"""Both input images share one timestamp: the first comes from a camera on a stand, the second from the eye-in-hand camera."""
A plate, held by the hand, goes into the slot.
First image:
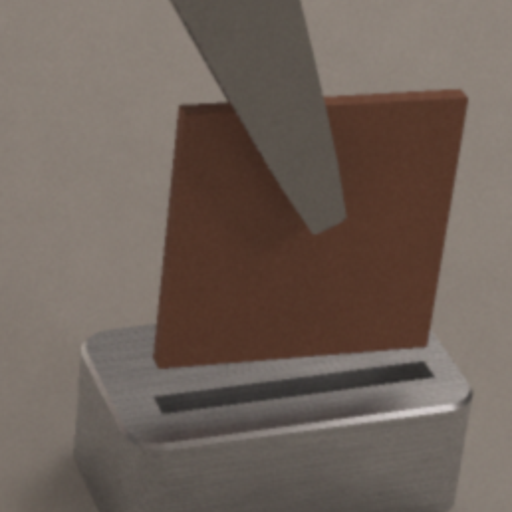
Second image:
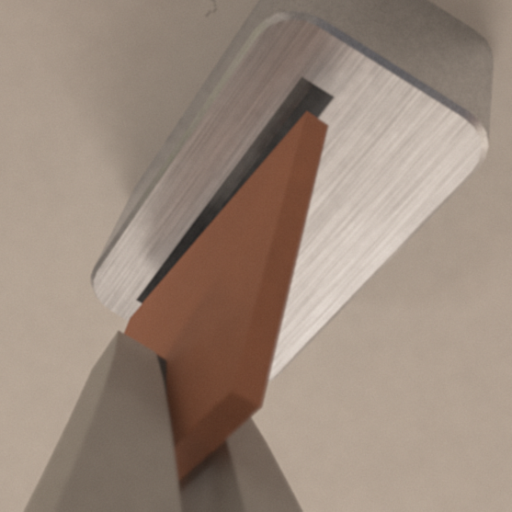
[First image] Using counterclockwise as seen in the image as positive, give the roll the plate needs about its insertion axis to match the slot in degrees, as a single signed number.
2.4
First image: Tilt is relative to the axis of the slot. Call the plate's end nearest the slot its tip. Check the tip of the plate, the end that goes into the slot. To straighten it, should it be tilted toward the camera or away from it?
Away from it
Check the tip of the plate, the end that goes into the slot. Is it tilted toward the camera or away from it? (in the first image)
Toward the camera
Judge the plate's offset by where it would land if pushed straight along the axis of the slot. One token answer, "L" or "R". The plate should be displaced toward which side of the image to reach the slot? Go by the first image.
R
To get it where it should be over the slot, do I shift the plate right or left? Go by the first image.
right
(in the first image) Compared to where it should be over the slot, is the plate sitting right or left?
left
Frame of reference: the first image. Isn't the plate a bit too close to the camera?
Yes
